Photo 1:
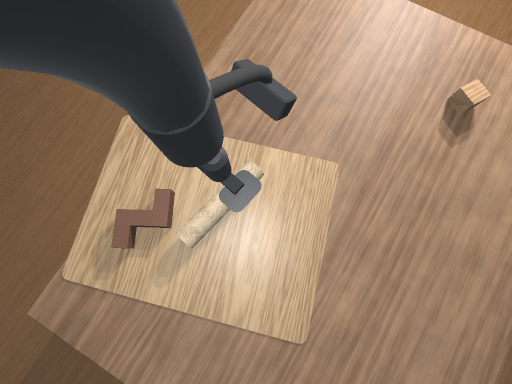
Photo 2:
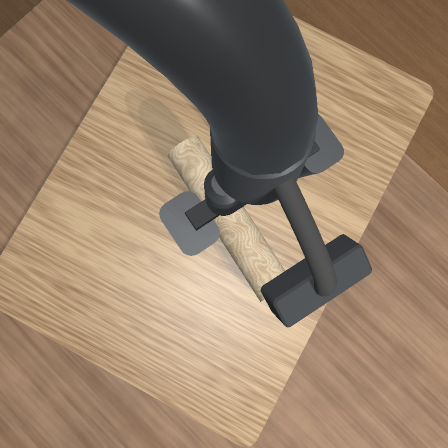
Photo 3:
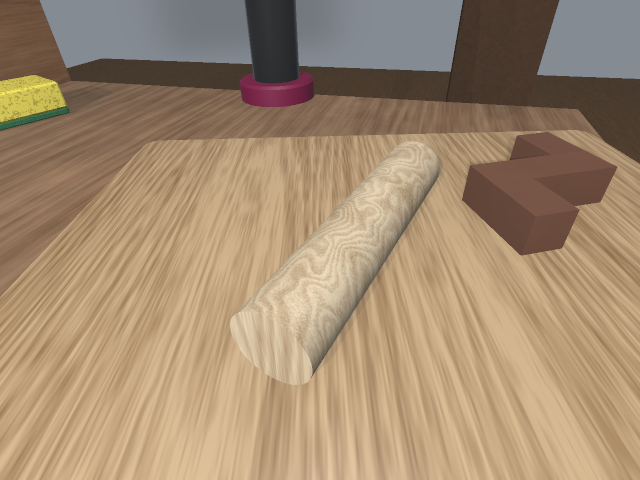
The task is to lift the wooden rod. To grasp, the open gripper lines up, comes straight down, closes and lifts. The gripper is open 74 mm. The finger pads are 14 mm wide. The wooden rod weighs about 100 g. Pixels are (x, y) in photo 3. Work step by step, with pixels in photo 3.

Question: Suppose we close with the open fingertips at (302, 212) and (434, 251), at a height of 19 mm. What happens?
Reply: Way in: clear.
The fingers overlap it by 17 mm from their tips.
Width at the pads: 35 mm
Once gripped, the pads press on it about 5° from head-on.
Weight: about 100 g
Center of mass: (362, 230), 1 mm horizontally from the middle of where it's gripped
The pads can hold that.
Answer: It's held firmly, and lifts cleanly.
